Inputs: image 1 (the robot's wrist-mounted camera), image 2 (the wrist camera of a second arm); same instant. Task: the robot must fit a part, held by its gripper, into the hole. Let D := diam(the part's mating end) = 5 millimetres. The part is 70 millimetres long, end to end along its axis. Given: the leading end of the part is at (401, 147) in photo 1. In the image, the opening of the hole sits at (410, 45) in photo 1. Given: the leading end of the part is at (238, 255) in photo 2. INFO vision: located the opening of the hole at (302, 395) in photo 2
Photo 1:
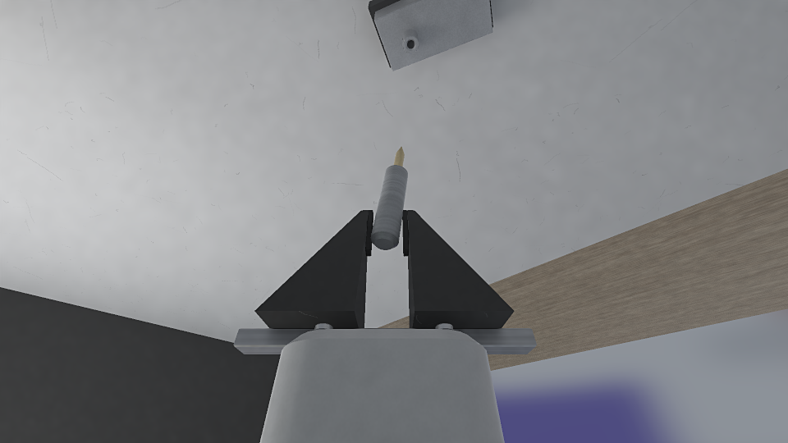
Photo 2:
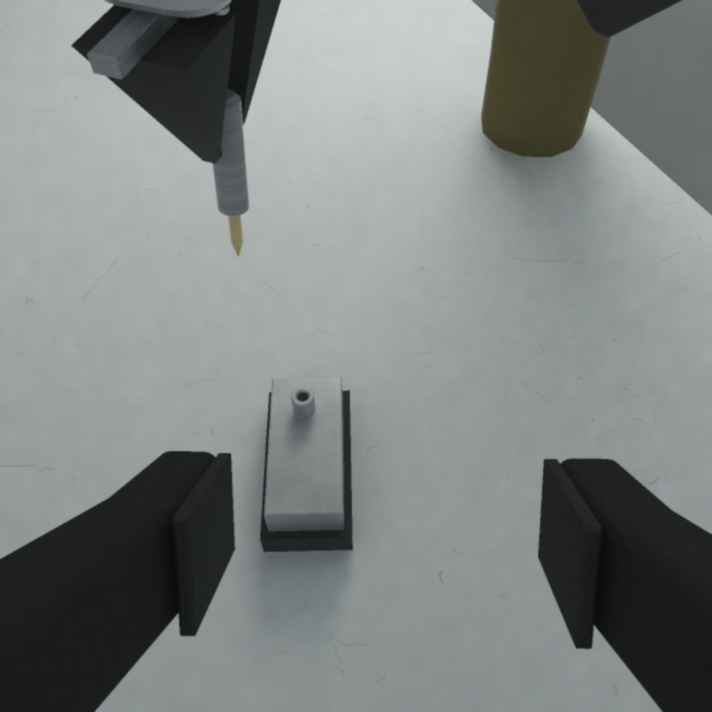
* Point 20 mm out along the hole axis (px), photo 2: (299, 372)
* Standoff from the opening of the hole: 82.5 mm
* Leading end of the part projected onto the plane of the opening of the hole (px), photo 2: (262, 370)
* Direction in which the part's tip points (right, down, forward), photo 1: [0.12, -0.74, 0.66]

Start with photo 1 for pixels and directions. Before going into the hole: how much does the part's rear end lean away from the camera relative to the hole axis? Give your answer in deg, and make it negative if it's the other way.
-1

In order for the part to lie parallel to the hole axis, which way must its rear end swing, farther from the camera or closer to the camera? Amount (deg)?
Farther, 1 degree
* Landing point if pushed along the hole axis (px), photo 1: (399, 81)

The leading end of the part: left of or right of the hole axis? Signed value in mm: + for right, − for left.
-9.6

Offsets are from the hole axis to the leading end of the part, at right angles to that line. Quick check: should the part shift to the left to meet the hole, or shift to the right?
It should shift to the right.
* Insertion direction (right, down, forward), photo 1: [0.00, -0.76, 0.65]
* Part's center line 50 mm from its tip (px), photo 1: (390, 210)

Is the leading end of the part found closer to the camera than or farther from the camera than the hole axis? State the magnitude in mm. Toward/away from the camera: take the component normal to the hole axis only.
Farther, 24.1 mm

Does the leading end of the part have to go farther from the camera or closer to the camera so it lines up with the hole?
Closer
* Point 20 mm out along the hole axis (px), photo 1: (412, 56)
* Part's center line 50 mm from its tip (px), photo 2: (227, 146)

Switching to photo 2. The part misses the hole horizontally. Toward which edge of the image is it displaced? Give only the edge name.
left

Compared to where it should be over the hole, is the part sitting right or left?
left
